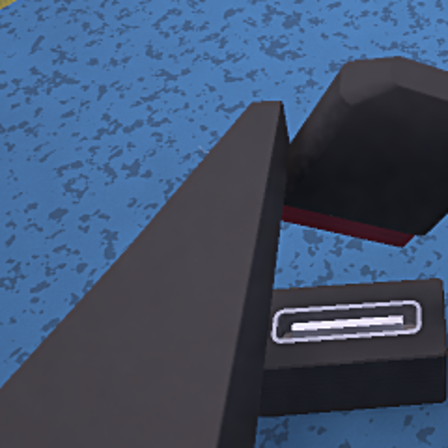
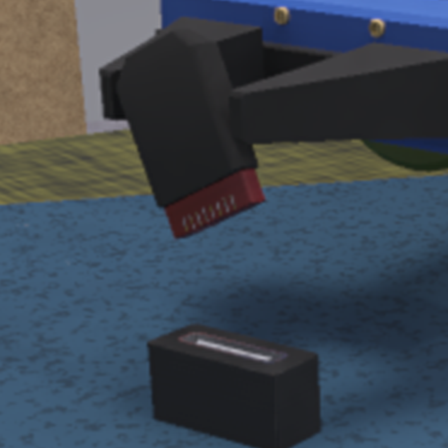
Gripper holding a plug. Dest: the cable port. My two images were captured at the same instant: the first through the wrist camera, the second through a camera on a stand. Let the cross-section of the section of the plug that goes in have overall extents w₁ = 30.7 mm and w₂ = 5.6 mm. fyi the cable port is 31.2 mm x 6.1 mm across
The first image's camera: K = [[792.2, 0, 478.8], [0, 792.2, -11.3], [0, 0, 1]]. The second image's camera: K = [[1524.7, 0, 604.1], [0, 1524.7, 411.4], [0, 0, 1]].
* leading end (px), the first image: x=335, y=220
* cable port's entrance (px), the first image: x=347, y=321
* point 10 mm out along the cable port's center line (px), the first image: x=344, y=297
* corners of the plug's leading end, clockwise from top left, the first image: x=263, y=190, x=405, y=224, x=405, y=249, x=258, y=216
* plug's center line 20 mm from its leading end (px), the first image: x=378, y=170
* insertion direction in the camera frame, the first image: [-0.03, 0.78, 0.62]
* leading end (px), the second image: x=219, y=220
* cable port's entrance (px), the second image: x=232, y=347
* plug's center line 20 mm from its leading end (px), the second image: x=193, y=146
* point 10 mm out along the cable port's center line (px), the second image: x=230, y=311
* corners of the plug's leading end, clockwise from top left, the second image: x=172, y=240, x=252, y=203, x=268, y=200, x=188, y=237
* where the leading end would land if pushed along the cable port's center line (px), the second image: x=227, y=349
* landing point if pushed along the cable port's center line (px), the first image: x=348, y=313
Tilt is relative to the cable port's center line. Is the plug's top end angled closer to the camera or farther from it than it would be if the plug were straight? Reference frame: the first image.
It's angled closer to the camera.
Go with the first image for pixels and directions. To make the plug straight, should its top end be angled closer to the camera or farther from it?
It should be angled farther from the camera.
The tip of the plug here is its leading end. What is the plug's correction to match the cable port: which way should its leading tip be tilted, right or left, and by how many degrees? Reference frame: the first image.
Right, 26 degrees
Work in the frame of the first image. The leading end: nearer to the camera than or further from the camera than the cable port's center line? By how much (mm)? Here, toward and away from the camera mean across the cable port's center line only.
further, 2 mm
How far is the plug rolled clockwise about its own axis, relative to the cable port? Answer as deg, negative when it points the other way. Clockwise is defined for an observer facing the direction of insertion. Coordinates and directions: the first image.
1
